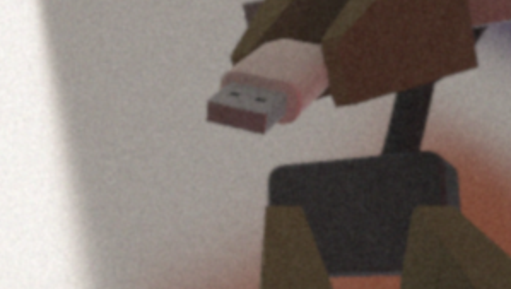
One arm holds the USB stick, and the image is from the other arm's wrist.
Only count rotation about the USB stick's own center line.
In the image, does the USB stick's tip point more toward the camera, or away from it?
Toward
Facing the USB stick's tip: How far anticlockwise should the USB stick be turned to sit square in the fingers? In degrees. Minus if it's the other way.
+20
